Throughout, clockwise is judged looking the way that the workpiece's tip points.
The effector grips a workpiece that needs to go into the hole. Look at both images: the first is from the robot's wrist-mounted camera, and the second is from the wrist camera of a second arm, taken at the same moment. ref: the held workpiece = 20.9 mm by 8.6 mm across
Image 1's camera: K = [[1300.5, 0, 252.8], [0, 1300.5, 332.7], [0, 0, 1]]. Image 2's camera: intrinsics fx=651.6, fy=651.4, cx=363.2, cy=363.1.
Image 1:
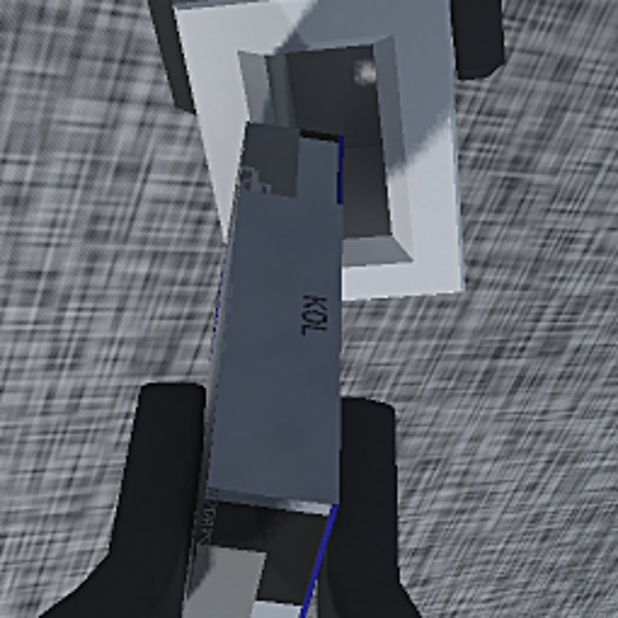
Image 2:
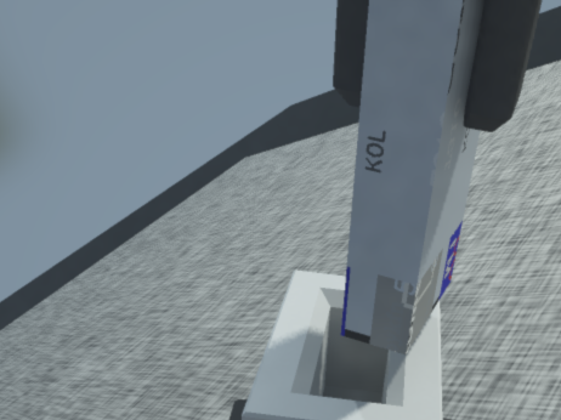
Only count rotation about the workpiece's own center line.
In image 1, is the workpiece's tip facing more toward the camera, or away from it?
away

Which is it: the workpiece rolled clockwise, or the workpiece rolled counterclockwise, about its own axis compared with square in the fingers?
clockwise
